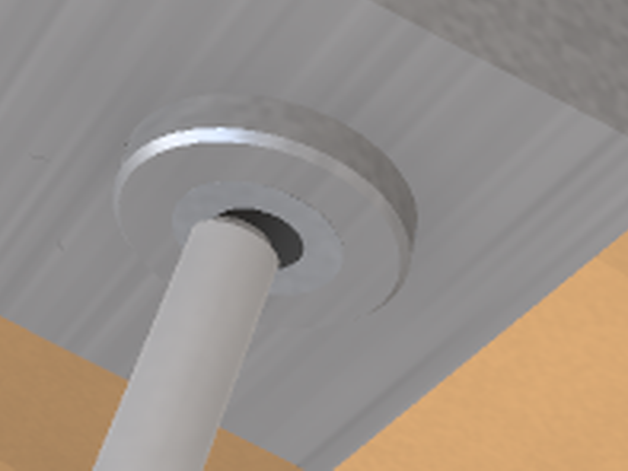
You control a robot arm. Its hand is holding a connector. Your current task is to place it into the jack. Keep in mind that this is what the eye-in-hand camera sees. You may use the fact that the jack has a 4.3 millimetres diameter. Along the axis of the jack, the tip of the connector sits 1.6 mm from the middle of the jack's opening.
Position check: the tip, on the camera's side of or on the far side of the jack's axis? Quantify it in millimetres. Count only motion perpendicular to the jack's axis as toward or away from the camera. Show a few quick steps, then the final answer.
Tip at x=239, y=235, jack at x=256, y=238
Gap along the axis ≈ 1.6 mm
Pushed straight in, it lands at x=247, y=205
Its miss has a component of 29.6 px towards the camera
Scale that way ≈ 13.56 px/mm
Offset = 29.6 / 13.56 = 2.2 mm
Answer: camera's side, 2.2 mm

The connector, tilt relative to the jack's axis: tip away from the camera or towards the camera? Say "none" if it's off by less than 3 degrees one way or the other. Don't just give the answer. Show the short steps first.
If it were straight, the connector would be seen about 55° from end-on
It's seen about 64° from end-on
Its tail end leans 64 - 55 = 9° away from the camera, so its tip points towards the camera
Answer: towards

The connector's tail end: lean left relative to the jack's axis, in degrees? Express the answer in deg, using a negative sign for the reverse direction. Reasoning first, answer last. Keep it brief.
Tip at x=239, y=235
10 mm back along its center line: x=154, y=453
If it were straight, that would be at x=183, y=447
The difference has a component of 27.3 px left
At about 25.67 px/mm, that's 27.3 / 25.67 = 1.1 mm
Its tail end leans asin(1.1 / 10) = 6° that way, so its tip points right
Answer: 6
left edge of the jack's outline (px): x=210, y=225
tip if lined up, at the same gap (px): x=249, y=269
